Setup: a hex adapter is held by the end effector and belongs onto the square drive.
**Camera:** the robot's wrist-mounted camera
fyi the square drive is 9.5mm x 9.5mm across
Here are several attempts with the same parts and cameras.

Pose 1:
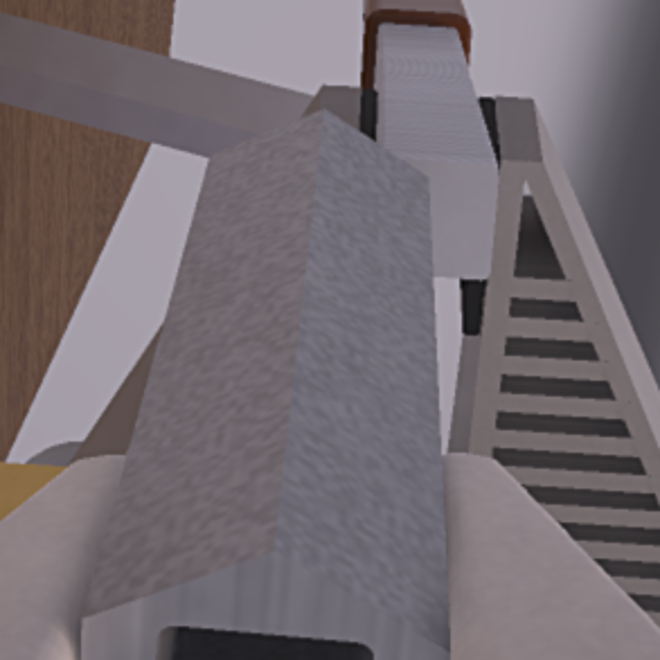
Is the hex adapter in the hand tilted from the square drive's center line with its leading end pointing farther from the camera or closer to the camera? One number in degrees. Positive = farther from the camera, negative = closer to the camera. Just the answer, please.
-10
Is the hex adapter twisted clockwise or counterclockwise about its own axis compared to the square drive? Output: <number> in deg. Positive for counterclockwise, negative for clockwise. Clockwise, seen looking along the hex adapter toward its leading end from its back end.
-2
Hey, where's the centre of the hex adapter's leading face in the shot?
[314, 220]
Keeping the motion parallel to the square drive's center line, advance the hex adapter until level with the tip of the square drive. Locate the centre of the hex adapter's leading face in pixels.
[315, 213]

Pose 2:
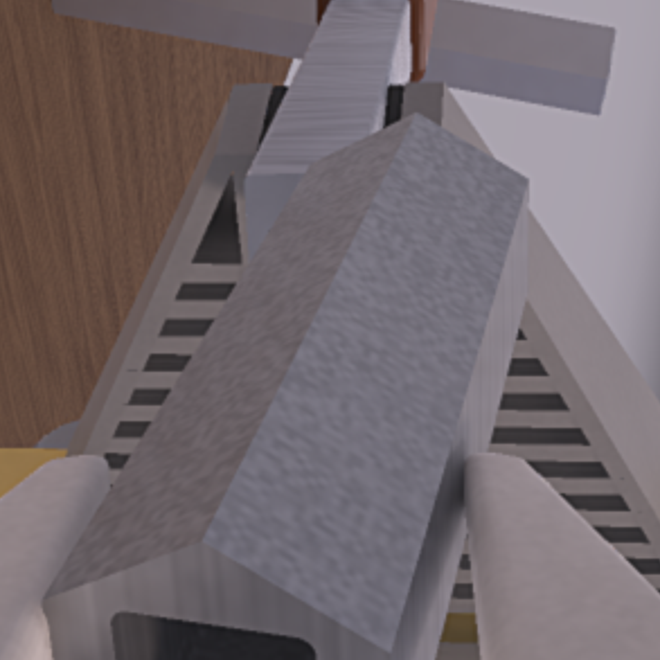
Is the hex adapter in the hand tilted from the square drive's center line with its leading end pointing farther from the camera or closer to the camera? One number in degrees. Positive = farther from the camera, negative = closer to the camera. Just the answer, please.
-8
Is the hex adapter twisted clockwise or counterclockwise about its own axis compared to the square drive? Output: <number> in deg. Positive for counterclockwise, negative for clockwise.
-1
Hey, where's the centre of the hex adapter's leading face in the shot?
[420, 226]
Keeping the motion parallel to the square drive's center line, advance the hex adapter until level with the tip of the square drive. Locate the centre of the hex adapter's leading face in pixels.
[421, 214]

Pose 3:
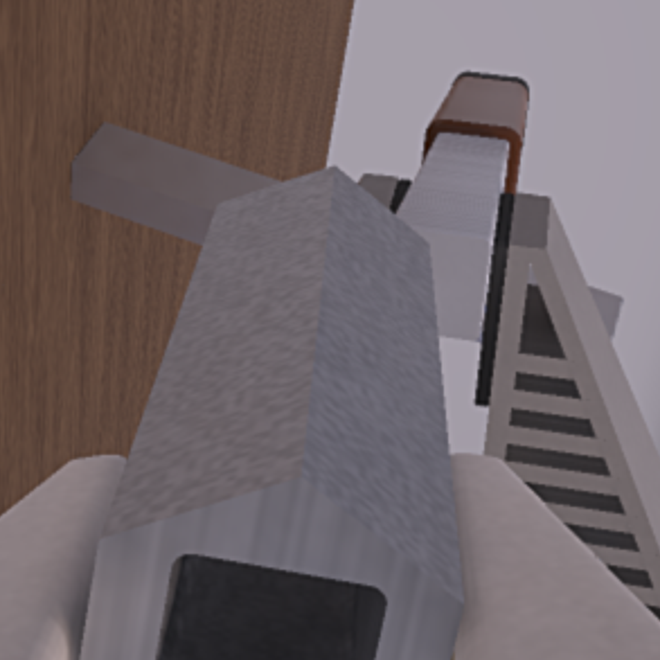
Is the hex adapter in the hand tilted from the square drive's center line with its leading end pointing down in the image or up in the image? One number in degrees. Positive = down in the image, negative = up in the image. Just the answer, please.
-7
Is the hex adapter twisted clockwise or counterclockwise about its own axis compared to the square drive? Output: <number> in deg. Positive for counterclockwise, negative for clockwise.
-5
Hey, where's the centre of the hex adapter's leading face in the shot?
[312, 279]
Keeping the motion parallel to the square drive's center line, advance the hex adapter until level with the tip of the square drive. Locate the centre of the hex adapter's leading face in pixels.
[344, 231]

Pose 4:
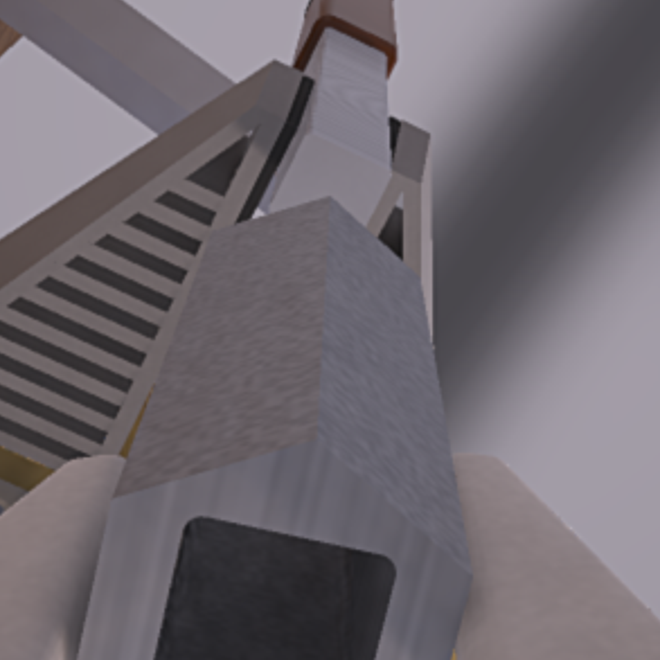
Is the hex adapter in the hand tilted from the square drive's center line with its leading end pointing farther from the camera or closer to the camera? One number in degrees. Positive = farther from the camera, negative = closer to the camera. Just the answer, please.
4
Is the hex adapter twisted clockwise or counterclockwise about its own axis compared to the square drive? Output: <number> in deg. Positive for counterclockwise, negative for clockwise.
13
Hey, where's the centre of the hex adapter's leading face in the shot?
[303, 311]
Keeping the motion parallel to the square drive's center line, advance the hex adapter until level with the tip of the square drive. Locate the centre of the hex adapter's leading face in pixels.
[317, 200]

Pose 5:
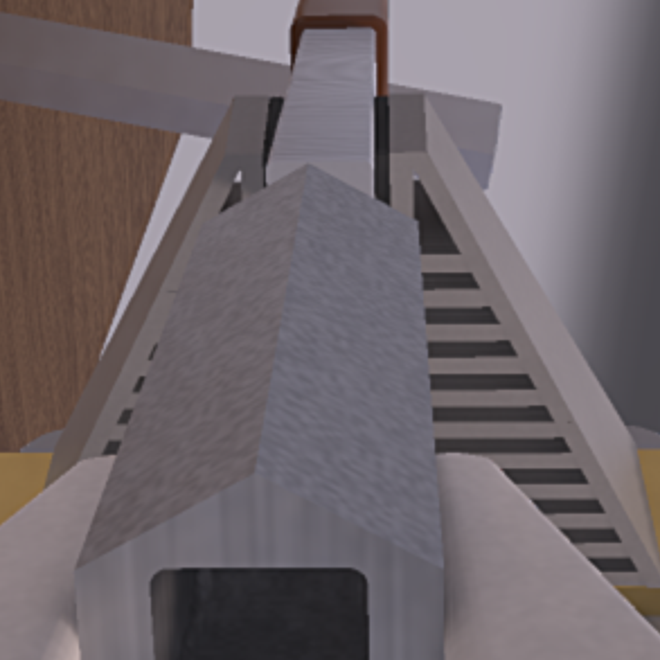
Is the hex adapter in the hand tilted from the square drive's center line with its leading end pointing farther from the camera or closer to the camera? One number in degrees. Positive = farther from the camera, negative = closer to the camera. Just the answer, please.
0
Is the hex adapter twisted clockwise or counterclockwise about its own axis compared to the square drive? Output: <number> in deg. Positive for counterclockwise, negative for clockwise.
0
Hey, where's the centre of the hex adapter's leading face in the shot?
[311, 279]
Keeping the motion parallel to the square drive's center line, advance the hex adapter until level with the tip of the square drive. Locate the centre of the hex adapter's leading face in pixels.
[320, 212]

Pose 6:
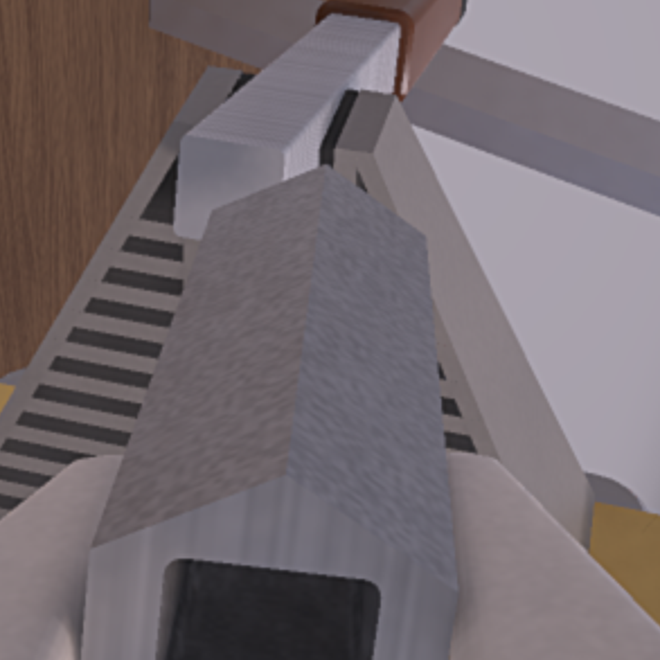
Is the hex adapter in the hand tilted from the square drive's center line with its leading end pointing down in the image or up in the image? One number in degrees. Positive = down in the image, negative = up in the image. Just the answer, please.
0
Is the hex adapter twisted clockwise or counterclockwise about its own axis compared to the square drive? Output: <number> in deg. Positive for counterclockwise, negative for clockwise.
-1
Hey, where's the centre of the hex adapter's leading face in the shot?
[312, 279]
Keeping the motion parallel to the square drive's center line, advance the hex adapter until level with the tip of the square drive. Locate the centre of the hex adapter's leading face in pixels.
[344, 228]
